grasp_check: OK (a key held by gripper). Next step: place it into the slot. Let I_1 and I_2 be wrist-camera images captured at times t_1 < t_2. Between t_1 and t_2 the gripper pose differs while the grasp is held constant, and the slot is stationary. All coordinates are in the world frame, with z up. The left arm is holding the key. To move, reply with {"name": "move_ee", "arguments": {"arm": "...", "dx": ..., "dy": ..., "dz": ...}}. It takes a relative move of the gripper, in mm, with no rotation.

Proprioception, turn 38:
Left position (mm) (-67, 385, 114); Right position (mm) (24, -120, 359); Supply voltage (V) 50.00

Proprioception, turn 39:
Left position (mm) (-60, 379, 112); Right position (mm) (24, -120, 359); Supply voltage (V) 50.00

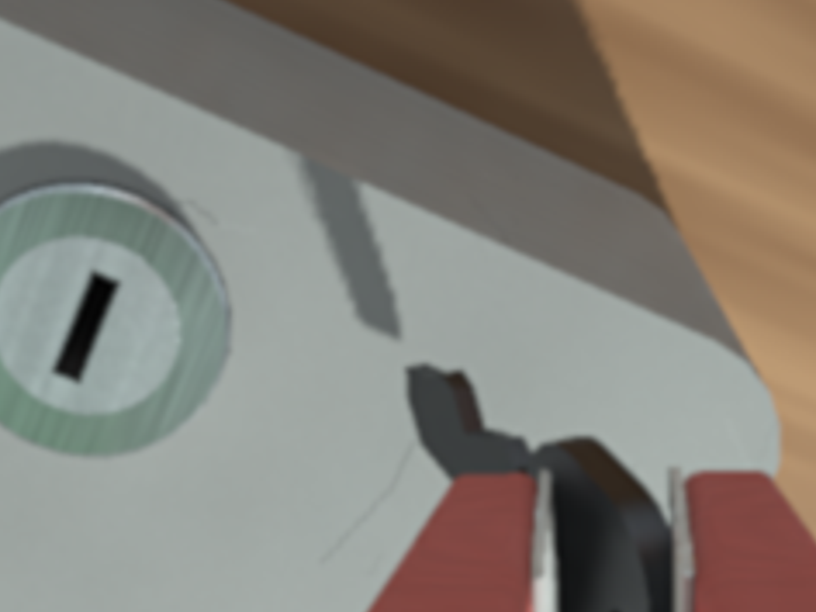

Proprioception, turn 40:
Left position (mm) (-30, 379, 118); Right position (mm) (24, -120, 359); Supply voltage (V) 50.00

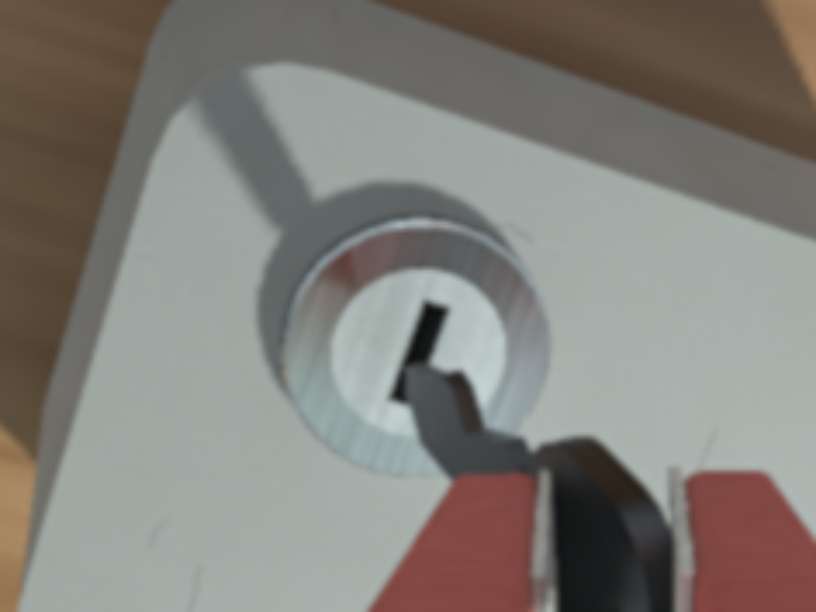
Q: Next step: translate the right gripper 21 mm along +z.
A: {"name": "move_ee", "arguments": {"arm": "right", "dx": 0, "dy": 0, "dz": 21}}
